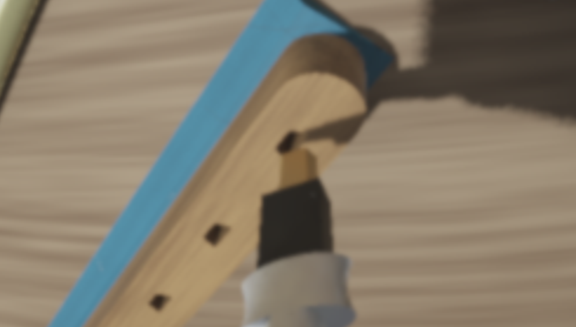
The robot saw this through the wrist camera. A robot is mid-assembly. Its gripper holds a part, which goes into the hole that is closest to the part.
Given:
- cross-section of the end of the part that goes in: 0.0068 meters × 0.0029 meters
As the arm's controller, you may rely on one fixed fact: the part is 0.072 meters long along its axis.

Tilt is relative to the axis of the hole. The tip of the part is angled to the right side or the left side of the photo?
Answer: It is angled to the left side.
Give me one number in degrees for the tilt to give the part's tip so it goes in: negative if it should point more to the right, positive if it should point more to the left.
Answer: -3.4°
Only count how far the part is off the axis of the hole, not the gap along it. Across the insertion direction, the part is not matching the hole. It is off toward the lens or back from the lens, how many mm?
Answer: Toward the lens, 2.7 mm.
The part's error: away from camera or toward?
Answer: Toward the camera.
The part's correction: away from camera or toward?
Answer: Away from the camera.
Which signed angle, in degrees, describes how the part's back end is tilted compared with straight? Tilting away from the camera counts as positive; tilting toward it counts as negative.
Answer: -6.2°
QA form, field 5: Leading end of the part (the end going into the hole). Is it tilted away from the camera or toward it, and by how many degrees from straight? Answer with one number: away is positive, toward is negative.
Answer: 6.2°
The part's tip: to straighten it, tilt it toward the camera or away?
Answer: Toward, by 6.2°.
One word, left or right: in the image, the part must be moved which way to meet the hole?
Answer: left
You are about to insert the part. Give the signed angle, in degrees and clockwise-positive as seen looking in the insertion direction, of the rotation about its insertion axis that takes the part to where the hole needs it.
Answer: -36.9°
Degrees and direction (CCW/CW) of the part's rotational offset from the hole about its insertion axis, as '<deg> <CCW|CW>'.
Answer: 36.9 CW
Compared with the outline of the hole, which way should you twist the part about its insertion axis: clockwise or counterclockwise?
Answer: Twist it counterclockwise.
